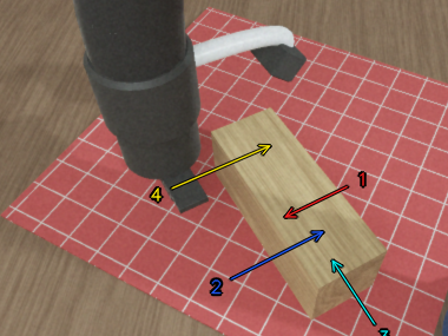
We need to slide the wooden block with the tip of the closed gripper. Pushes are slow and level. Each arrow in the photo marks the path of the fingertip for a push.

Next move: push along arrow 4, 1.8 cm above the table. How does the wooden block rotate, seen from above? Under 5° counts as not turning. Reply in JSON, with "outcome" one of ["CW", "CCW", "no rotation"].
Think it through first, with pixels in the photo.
The push goes from (171, 188) to (269, 146).
In the photo, it goes mostly right.
The center of mass is at (289, 206). Projected to the push's height, it's at (288, 213).
The push's line passes above the center of mass.
Pushing right, above the center of mass, turns it clockwise.
Answer: {"outcome": "CW"}
